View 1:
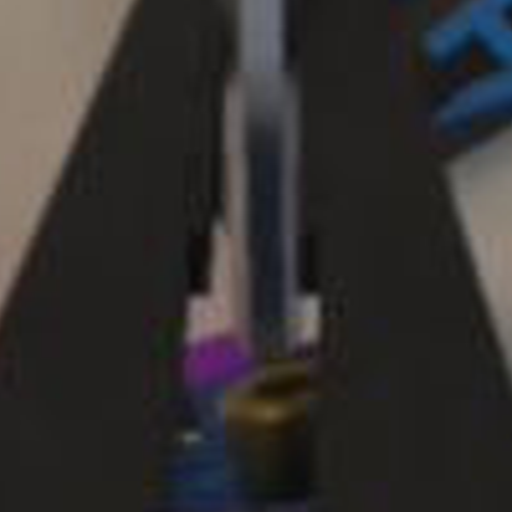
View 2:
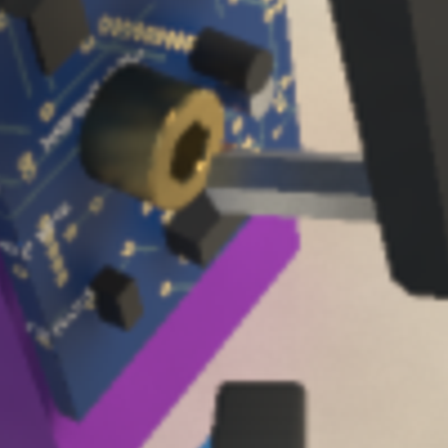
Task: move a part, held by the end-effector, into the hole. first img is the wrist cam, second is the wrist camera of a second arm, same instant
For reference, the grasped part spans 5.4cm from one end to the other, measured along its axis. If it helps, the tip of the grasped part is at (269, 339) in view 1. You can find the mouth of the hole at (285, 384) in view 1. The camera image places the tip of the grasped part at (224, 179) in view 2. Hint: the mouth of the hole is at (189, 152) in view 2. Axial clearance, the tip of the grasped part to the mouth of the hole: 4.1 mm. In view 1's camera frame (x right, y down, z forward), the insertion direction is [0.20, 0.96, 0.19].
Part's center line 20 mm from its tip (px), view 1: (265, 166)
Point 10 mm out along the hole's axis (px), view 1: (263, 283)
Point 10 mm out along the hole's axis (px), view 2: (271, 187)
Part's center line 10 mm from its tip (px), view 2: (295, 183)
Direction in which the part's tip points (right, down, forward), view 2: [-0.76, -0.11, 0.64]
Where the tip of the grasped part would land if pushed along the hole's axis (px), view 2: (192, 166)
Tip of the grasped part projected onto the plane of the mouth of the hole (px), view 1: (277, 379)
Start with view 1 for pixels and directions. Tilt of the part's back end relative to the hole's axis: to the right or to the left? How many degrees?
Right, 8°
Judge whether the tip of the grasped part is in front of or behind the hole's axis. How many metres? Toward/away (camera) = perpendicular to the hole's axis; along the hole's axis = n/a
Behind, 0.0018 m
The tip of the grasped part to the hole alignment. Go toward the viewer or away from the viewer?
Toward
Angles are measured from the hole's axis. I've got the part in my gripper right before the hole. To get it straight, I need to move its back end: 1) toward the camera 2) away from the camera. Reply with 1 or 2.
2
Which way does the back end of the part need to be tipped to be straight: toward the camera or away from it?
The back end needs to be tipped away from the camera.
